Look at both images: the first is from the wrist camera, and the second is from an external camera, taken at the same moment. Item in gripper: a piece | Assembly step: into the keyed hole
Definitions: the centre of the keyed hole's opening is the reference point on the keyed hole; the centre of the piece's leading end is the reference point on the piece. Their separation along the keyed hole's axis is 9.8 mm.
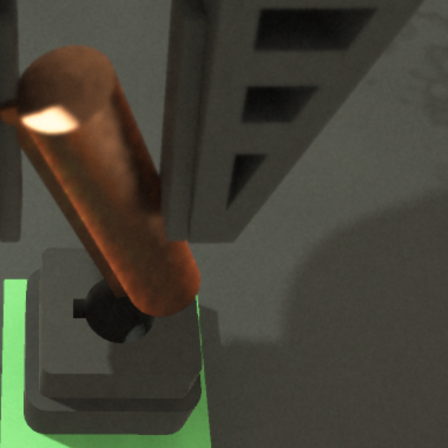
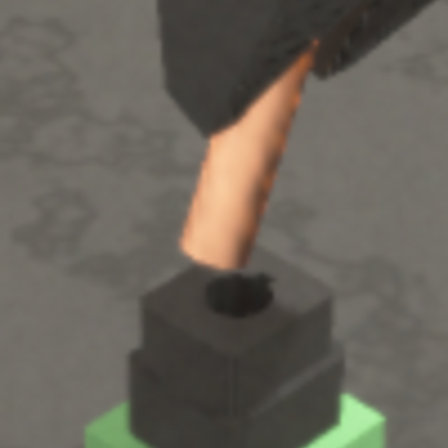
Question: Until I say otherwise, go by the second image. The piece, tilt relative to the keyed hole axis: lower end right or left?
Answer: left

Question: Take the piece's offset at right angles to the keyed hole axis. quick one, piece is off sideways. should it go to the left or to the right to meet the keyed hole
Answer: to the right

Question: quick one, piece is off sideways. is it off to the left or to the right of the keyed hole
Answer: to the left

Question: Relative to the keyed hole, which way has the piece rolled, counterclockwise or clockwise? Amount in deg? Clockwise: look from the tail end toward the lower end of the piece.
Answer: 0°

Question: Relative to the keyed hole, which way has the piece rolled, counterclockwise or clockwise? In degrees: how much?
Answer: 0°

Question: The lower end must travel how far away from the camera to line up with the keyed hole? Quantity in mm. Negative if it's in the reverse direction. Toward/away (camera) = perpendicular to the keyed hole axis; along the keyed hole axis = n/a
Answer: 3.3

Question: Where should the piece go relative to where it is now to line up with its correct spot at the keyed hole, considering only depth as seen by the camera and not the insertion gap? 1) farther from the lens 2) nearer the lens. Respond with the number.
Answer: 1

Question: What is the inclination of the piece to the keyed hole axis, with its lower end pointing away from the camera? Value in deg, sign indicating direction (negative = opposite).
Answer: -15

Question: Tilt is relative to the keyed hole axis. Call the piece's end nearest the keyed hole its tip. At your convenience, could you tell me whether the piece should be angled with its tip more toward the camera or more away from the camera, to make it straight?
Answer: Away

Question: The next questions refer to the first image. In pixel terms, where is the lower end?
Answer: (163, 282)

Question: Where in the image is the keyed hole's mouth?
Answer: (119, 309)

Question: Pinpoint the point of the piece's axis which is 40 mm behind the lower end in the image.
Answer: (74, 108)

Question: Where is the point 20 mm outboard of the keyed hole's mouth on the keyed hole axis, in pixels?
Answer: (138, 245)

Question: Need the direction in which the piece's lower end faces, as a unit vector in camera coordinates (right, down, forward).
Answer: [0.31, 0.49, 0.81]

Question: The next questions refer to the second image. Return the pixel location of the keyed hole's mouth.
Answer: (237, 295)

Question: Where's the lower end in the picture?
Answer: (214, 253)

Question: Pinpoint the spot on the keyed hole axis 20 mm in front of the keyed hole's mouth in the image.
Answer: (239, 178)

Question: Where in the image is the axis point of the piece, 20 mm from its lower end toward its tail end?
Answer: (255, 120)

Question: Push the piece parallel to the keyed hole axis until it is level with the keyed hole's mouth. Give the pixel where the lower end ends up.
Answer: (213, 309)

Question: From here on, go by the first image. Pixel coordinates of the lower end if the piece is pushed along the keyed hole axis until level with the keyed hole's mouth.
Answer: (152, 310)

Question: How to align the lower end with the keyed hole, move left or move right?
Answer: left

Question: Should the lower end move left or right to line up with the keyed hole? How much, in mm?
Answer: left, 4.4 mm
